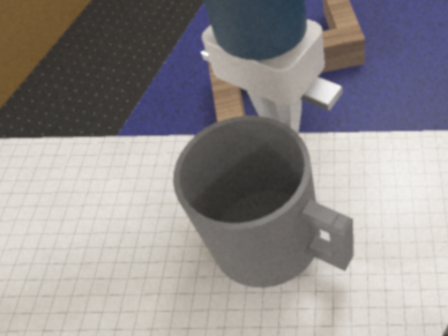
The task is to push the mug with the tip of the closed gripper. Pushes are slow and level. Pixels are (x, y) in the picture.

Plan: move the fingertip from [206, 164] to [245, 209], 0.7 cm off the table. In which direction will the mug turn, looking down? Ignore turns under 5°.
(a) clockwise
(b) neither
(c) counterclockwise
b
